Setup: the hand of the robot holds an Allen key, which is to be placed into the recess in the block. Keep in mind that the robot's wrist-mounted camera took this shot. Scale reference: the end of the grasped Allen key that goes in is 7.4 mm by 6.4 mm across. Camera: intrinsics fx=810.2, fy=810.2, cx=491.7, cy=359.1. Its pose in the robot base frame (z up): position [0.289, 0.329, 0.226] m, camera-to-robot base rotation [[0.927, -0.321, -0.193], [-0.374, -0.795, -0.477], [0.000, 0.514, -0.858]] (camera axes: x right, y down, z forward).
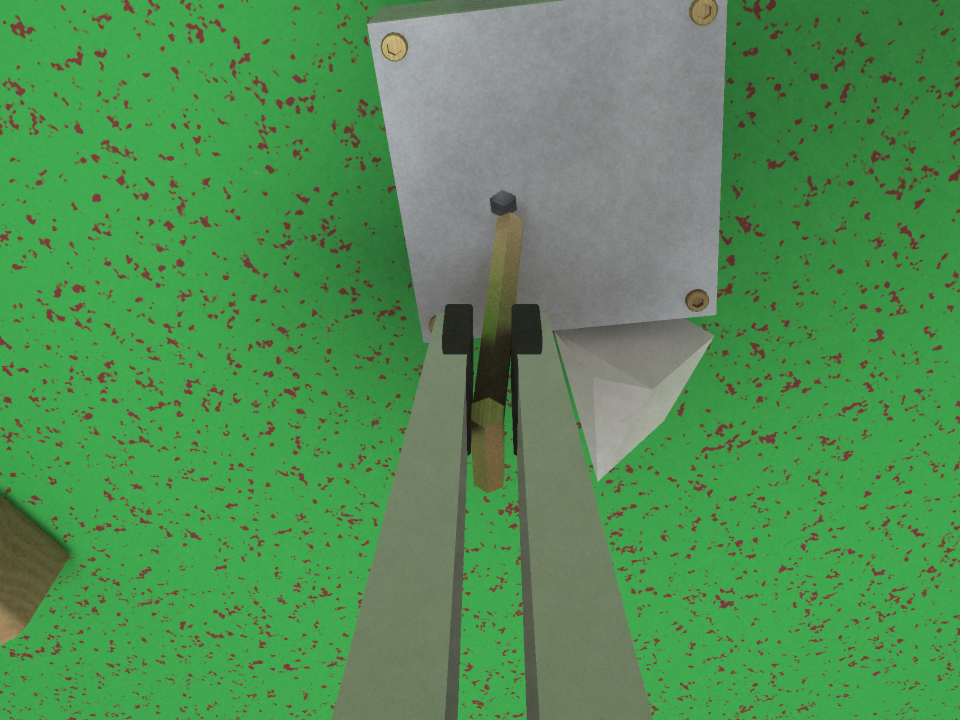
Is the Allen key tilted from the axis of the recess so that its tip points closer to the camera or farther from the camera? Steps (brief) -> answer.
If it were straight, the Allen key would be seen about 21° from end-on
It's seen about 41° from end-on
Its tail end leans 41 - 21 = 20° farther from the camera, so its tip points closer to the camera
Answer: closer

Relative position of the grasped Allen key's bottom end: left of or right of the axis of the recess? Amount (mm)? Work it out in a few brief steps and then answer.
Tip at (510,222), recess at (503,204)
Gap along the axis ≈ 10.9 mm
Pushed straight in, it lands at (509,207)
Its miss has a component of 5.9 px right
Scale that way ≈ 3.9 px/mm
Offset = 5.9 / 3.9 = 1.5 mm
Answer: right, 1.5 mm

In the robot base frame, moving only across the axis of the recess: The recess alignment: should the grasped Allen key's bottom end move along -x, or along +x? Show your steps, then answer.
Move right ≈ -1.5 mm, along [0.94, -0.33, 0.00]
Move farther from the camera ≈ -0.7 mm, along [-0.33, -0.94, 0.00]
x: -1.5 × 0.94 + -0.7 × -0.33 = -1.2 mm
Answer: -x

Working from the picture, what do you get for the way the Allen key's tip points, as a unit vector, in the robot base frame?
[0.21, 0.28, -0.94]

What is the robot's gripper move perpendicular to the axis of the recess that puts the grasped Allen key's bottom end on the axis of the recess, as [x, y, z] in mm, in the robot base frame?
[-1.2, 1.2, 0.0]

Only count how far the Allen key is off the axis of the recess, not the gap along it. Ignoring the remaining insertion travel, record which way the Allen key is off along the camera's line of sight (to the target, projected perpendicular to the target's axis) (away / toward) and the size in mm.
Away, 0.7 mm

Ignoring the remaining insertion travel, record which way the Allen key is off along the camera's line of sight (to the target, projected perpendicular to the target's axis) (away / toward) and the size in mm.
Away, 0.7 mm

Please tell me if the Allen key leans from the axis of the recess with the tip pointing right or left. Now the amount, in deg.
right, 6°

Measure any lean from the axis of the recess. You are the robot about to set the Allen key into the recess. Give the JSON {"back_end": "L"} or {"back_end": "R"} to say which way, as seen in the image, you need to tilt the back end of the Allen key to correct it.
{"back_end": "R"}

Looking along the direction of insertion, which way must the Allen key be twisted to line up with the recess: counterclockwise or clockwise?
counterclockwise

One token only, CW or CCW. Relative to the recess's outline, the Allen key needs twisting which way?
CCW

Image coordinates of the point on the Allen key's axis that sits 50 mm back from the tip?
(491,383)

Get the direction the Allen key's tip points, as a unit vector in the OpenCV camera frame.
[0.09, -0.77, 0.63]

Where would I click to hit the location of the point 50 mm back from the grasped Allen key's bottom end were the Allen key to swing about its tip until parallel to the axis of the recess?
(515,318)
